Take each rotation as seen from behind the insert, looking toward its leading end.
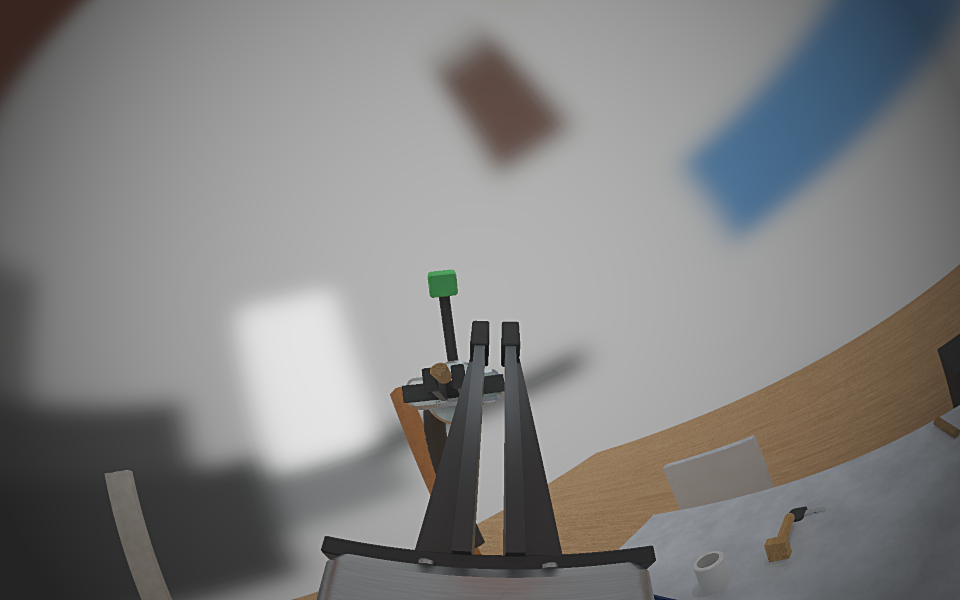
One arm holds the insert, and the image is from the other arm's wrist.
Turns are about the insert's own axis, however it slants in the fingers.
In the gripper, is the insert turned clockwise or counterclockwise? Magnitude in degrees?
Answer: Clockwise, 16°
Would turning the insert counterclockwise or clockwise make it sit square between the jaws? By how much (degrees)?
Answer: Counterclockwise, 16°
